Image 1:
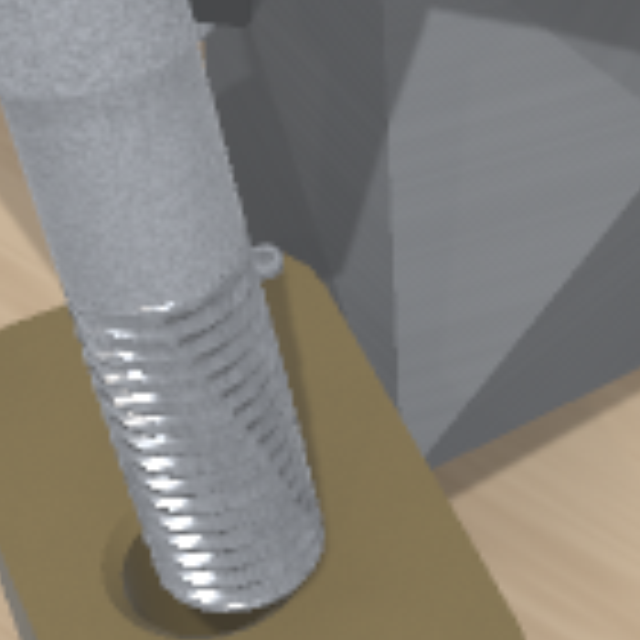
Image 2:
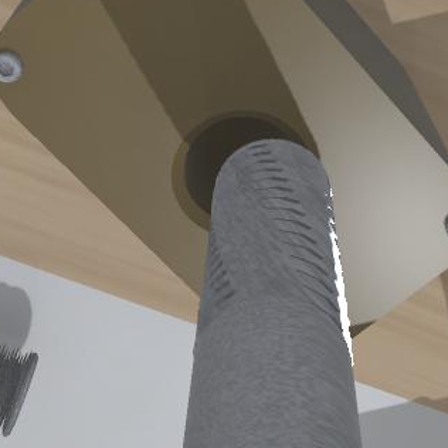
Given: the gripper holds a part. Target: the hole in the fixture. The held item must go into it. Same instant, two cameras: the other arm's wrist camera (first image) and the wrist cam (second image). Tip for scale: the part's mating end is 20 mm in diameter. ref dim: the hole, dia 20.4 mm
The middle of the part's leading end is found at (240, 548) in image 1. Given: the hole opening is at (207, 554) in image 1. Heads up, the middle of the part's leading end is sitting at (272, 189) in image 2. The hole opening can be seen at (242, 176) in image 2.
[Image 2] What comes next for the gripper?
Swing the part's rear end 3 degrees right, pivoting on its tip. Shift the part 4.9 mm left and 1.2 mm closer to the camera. Then guide it straight in.
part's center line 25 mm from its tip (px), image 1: (196, 399)
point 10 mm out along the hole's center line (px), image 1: (193, 499)
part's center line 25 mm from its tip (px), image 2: (272, 267)
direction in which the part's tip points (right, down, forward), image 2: [0.00, -0.29, 0.96]
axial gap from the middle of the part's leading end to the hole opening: 3.6 mm
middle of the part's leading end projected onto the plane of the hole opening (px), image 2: (271, 180)
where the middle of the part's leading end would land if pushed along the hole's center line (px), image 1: (245, 568)
